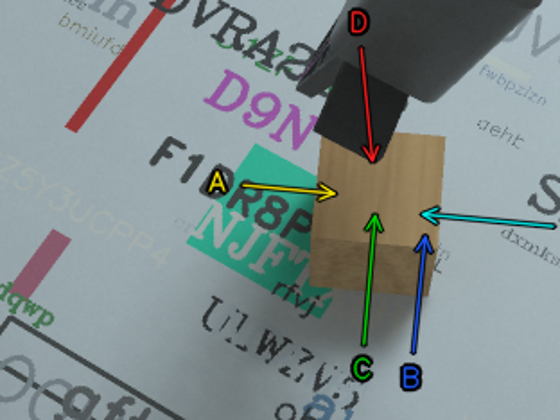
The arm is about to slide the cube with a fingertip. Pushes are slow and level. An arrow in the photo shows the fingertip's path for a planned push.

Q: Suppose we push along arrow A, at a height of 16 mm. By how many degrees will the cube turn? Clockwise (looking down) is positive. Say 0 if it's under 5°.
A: 16

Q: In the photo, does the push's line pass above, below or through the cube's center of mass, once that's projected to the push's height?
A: Above it

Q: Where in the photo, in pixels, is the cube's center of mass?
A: [376, 212]

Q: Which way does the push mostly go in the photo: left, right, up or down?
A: right

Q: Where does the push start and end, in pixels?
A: From [242, 185] to [334, 193]
